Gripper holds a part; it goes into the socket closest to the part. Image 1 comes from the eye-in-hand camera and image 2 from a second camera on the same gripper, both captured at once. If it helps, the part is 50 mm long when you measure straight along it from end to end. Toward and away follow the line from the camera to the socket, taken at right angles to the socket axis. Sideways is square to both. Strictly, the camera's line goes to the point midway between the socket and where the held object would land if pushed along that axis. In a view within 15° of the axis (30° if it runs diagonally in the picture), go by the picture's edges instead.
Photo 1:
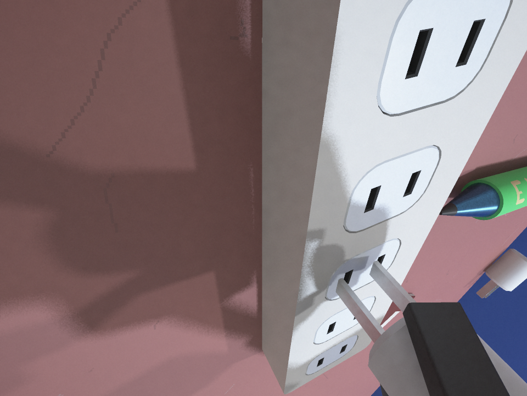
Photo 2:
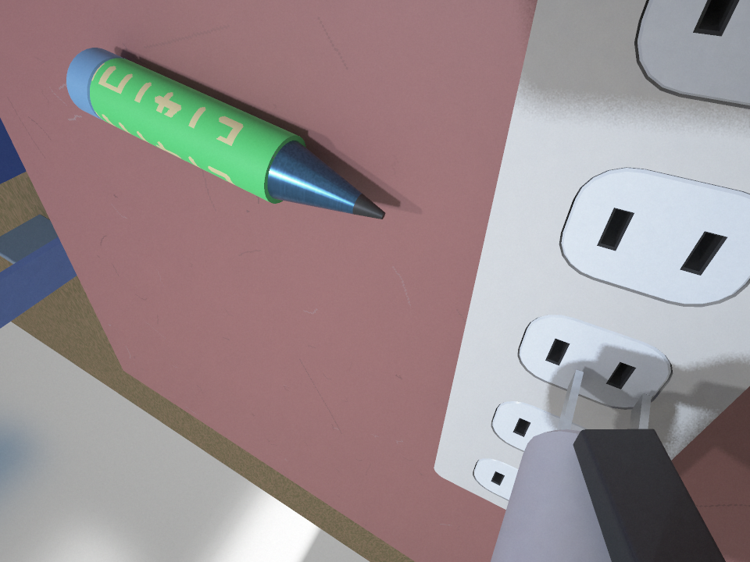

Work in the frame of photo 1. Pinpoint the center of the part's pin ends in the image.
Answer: [355, 275]
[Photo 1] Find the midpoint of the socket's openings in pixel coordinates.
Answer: [363, 270]
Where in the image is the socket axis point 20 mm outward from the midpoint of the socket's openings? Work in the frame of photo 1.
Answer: [411, 326]
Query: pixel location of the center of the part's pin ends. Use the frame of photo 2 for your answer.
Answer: [607, 389]
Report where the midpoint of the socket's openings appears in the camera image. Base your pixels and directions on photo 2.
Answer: [588, 363]
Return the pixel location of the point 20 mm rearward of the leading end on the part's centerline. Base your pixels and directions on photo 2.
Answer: [592, 475]
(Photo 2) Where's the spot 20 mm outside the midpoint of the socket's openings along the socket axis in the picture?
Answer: [569, 445]
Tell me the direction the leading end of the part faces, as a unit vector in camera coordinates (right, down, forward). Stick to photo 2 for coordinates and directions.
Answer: [0.47, -0.62, 0.63]
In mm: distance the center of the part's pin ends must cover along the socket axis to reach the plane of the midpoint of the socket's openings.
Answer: 2 mm
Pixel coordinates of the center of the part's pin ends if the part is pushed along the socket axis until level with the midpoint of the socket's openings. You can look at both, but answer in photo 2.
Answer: [609, 383]
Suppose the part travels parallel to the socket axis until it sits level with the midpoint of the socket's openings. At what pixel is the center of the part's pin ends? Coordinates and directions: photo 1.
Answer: [352, 270]
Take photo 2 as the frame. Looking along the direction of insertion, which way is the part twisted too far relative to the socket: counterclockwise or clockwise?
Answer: counterclockwise
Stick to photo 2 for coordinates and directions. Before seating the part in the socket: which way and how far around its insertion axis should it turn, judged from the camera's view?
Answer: clockwise 2°
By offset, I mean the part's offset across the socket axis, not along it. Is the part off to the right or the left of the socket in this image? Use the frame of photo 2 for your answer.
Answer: The right
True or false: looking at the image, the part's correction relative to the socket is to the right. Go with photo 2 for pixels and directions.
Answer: False
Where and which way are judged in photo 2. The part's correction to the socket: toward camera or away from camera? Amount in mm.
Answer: Toward camera, 4 mm.
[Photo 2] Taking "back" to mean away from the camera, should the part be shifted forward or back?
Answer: forward
